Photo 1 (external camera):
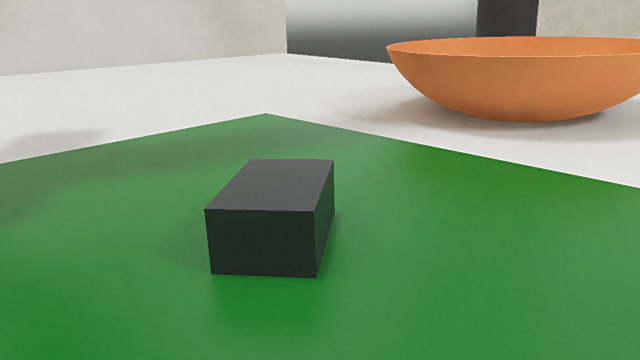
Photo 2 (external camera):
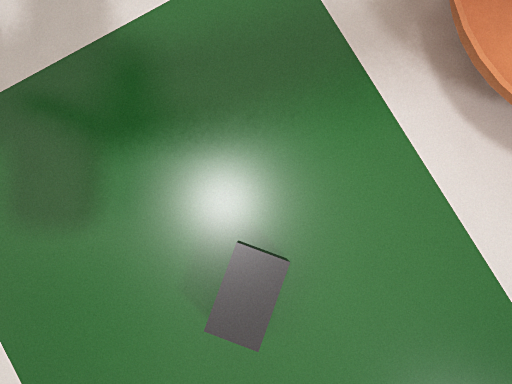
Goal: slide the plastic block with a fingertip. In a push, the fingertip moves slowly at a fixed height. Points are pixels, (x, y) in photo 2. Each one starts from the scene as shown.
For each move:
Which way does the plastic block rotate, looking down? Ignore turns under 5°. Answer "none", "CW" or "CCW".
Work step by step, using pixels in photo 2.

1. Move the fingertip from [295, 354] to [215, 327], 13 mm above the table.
Center of mass: [247, 292]
Looking along the push, its line passes 22 mm left of the center of mass.
Pushing on the left turns it clockwise.
Answer: CW

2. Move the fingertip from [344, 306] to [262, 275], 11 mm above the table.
Center of mass: [247, 292]
Looking along the push, its line passes 12 mm right of the center of mass.
Pushing on the right turns it counterclockwise.
Answer: CCW

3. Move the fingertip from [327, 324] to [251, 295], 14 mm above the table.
Center of mass: [247, 292]
The line of the push goes through the center of mass.
That leaves almost no lever to turn it.
Answer: none

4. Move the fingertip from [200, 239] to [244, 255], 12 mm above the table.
Center of mass: [247, 292]
Looking along the push, its line passes 18 mm left of the center of mass.
Pushing on the left turns it clockwise.
Answer: CW

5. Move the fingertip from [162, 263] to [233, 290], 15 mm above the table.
Center of mass: [247, 292]
The line of the push goes through the center of mass.
That leaves almost no lever to turn it.
Answer: none
